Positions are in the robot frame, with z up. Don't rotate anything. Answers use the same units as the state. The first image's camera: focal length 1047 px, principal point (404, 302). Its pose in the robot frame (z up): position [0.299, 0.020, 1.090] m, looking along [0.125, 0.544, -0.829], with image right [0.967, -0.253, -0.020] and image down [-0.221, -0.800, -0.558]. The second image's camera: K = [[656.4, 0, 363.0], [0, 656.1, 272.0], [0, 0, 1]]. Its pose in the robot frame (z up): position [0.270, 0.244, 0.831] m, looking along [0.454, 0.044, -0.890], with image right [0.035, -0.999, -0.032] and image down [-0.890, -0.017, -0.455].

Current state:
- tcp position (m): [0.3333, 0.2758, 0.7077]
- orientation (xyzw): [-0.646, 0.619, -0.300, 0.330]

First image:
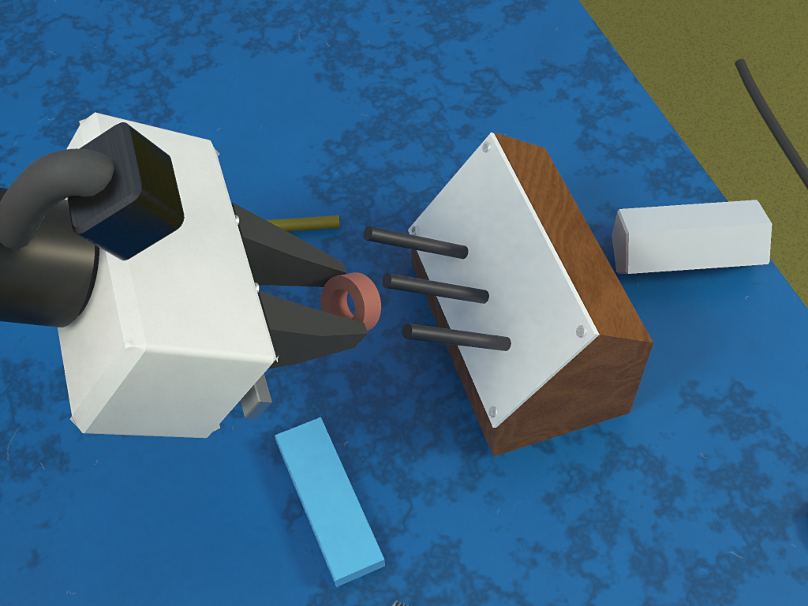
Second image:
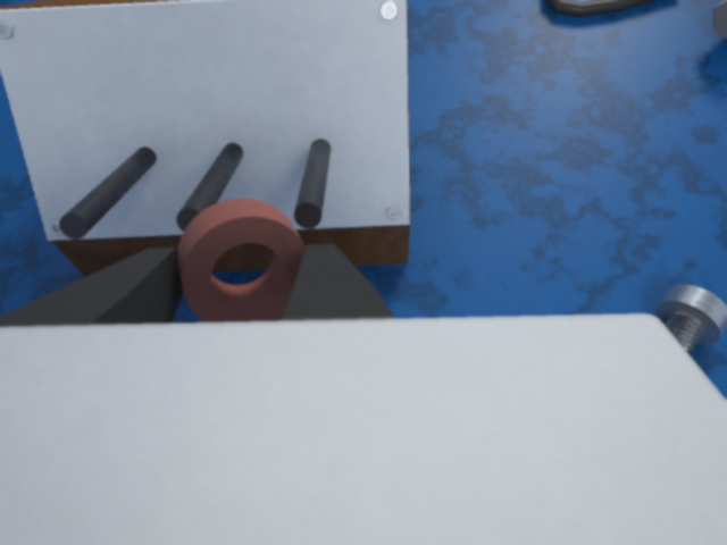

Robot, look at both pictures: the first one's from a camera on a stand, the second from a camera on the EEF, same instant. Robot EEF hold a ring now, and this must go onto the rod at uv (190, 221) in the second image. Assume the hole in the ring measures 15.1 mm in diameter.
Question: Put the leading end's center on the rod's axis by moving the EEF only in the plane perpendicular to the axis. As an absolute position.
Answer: [0.3322, 0.2918, 0.7077]
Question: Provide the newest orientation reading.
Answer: [-0.646, 0.619, -0.300, 0.330]
